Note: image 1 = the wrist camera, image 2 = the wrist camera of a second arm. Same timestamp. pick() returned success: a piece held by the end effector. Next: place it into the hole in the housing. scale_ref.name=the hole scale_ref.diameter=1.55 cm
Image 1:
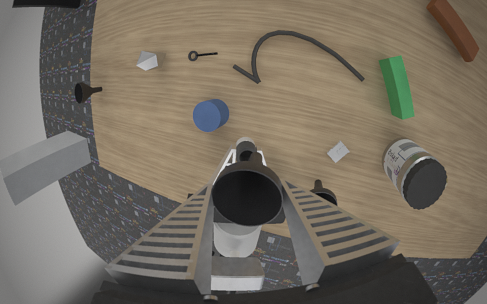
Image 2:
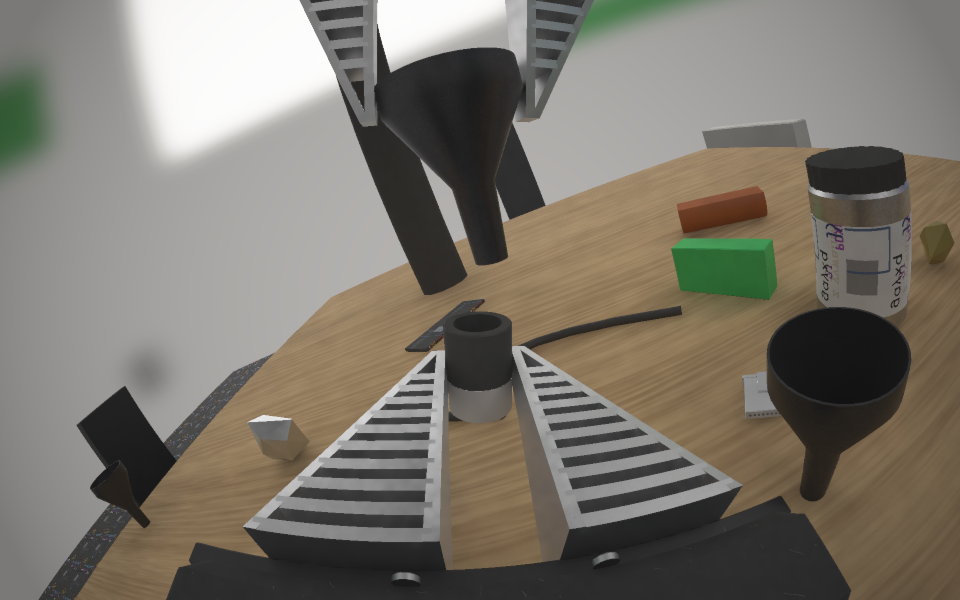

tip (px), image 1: (256, 157)
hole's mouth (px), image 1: (247, 157)
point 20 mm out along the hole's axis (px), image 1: (248, 167)
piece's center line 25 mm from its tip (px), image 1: (253, 171)
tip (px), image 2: (491, 259)
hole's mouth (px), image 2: (477, 322)
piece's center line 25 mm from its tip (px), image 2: (473, 184)
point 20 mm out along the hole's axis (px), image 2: (474, 259)
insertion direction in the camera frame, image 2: [0.04, 0.95, 0.31]
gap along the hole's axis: 18 mm
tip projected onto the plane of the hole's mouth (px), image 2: (493, 312)
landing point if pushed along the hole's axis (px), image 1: (254, 149)
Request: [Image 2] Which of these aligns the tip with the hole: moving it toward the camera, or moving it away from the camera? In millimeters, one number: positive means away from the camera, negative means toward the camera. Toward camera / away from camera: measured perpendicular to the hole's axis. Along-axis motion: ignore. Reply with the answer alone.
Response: -9
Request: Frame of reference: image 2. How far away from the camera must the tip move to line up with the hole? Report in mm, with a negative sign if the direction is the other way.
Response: -9
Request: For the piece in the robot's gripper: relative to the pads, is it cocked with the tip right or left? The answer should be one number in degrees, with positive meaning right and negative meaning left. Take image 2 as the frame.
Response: 12
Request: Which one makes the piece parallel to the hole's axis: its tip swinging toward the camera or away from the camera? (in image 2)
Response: toward
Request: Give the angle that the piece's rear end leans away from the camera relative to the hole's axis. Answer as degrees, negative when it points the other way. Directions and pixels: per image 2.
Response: -3
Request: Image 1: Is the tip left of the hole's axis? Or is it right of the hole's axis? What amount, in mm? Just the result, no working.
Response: 8 mm right
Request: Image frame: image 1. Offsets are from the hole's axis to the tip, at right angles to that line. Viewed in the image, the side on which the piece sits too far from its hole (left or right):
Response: Right
